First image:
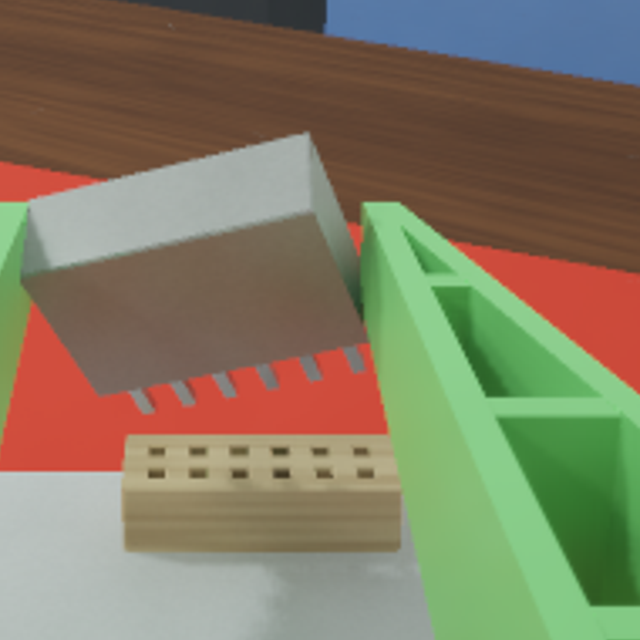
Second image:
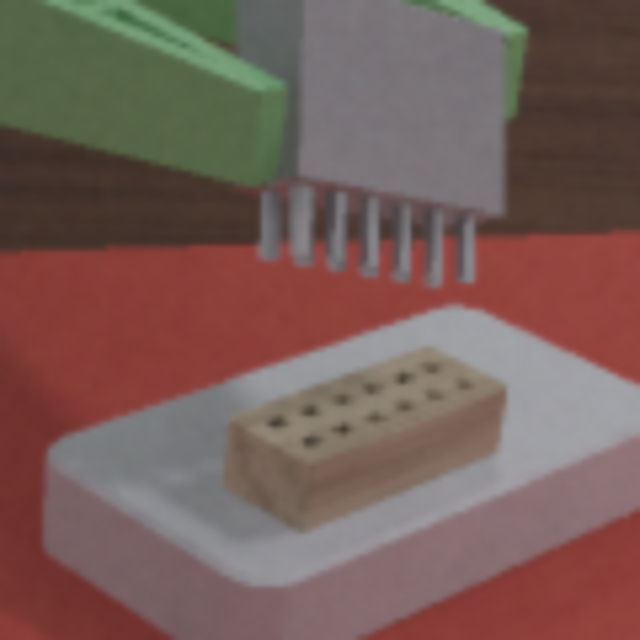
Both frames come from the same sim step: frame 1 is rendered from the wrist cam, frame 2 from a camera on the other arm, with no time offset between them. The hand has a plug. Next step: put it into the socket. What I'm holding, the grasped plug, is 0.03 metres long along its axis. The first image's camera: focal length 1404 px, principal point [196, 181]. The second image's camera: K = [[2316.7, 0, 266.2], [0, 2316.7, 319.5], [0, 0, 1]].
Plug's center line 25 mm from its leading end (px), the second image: [373, 54]
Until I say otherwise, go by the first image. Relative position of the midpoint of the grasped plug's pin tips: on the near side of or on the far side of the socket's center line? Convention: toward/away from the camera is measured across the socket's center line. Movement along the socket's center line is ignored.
Near side
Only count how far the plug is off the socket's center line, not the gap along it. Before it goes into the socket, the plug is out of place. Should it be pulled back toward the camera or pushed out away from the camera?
Pushed out
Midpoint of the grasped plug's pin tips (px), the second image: [369, 270]
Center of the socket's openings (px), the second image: [372, 401]
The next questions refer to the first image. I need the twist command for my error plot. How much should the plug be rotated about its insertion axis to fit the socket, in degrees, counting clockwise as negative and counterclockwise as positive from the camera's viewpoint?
5.3°
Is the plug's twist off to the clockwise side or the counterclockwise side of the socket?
clockwise
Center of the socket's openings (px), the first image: [260, 460]
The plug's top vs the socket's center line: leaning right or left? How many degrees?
Left, 18.2 degrees
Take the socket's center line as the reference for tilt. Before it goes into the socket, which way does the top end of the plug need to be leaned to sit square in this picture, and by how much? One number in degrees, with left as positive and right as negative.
-18.2°
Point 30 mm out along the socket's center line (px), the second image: [403, 155]
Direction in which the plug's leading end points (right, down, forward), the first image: [0.33, 0.66, 0.68]
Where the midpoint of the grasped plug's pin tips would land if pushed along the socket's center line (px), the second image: [355, 385]
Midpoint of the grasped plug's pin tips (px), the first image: [252, 370]
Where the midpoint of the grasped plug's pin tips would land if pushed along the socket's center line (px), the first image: [250, 478]
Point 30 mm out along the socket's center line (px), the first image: [264, 233]
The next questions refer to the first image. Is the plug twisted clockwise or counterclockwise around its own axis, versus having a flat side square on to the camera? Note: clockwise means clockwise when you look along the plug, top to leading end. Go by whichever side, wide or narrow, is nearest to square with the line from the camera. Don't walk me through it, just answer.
Clockwise
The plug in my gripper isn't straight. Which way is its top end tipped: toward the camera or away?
Toward the camera.
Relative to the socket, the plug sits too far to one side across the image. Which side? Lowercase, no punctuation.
left
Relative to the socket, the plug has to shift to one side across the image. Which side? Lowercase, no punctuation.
right
